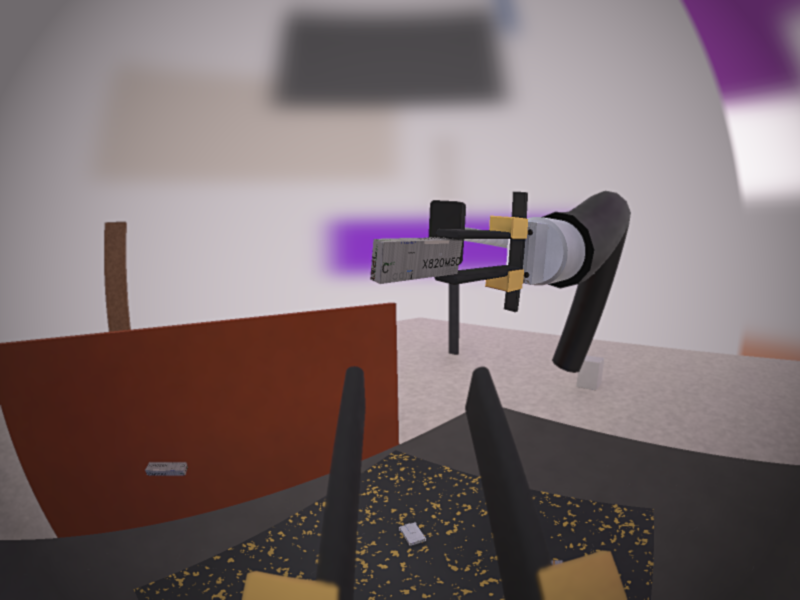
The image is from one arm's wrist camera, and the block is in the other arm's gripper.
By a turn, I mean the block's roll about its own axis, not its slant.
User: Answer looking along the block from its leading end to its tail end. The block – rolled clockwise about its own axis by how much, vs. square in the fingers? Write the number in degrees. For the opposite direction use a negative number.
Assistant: 7

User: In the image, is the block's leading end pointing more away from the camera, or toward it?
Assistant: toward

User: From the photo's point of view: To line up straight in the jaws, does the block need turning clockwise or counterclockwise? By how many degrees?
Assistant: 7° counterclockwise

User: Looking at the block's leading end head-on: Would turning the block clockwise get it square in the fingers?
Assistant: no

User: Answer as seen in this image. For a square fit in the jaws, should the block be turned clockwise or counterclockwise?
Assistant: counterclockwise
